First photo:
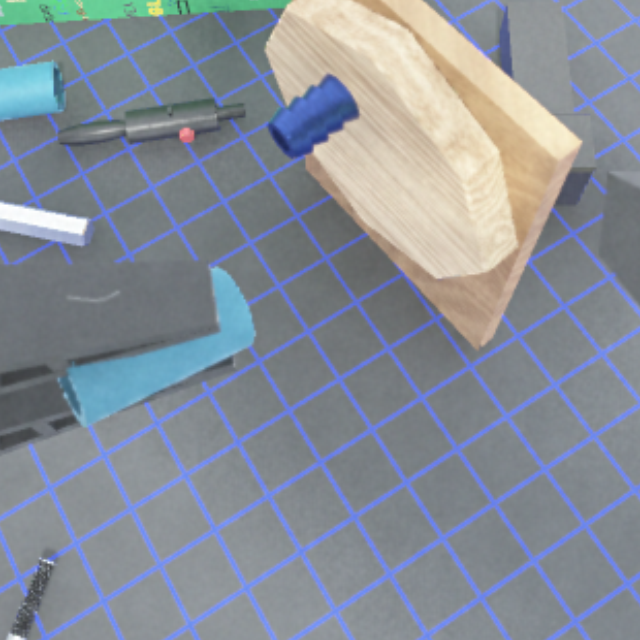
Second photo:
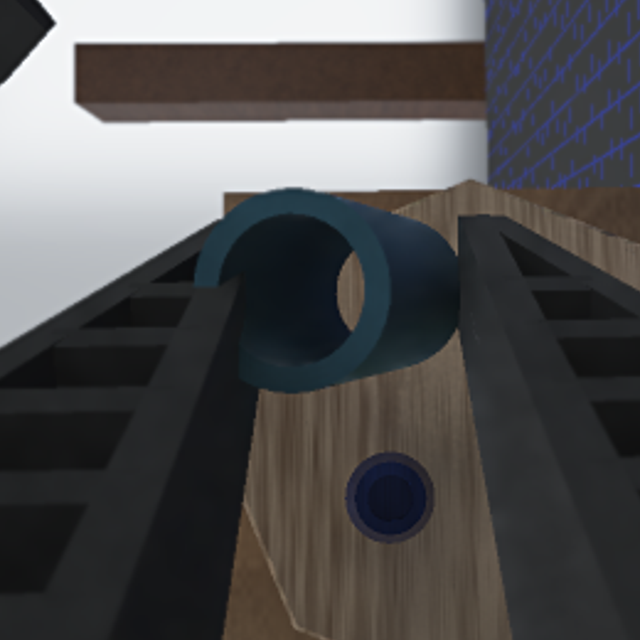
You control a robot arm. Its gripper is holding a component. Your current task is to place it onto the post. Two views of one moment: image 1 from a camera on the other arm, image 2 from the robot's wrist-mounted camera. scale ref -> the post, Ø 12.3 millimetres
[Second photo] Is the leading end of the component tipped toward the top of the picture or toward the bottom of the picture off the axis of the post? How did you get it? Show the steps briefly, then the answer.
Leading end at (391, 292)
30 mm back along its center line: (310, 290)
If it were straight, that would be at (398, 243)
The difference has a component of 44.8 px toward the bottom of the picture
At about 11.38 px/mm, that's 44.8 / 11.38 = 3.9 mm
Its back end leans asin(3.9 / 30) = 7° that way, so its leading end points toward the top of the picture
Answer: Up
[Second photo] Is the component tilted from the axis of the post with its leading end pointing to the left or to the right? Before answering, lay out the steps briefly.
Leading end at (391, 292)
30 mm back along its center line: (310, 290)
If it were straight, that would be at (398, 243)
The difference has a component of 88.1 px to the left
At about 11.55 px/mm, that's 88.1 / 11.55 = 7.6 mm
Its back end leans asin(7.6 / 30) = 15° that way, so its leading end points to the right
Answer: Right
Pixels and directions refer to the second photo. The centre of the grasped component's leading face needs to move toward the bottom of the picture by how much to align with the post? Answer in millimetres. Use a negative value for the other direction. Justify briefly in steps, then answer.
Leading end at (391, 292), post at (390, 498)
Gap along the axis ≈ 31.0 mm
Pushed straight on, it lands at (386, 323)
Its miss has a component of 174.4 px toward the top of the picture
Scale that way ≈ 7.48 px/mm
Offset = 174.4 / 7.48 = 23.3 mm
Answer: +23.3
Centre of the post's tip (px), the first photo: (281, 140)
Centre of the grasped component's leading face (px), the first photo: (233, 306)
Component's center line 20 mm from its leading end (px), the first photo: (142, 348)
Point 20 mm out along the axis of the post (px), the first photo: (207, 194)
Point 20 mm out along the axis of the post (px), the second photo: (394, 503)
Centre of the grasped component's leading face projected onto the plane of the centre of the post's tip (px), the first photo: (351, 214)
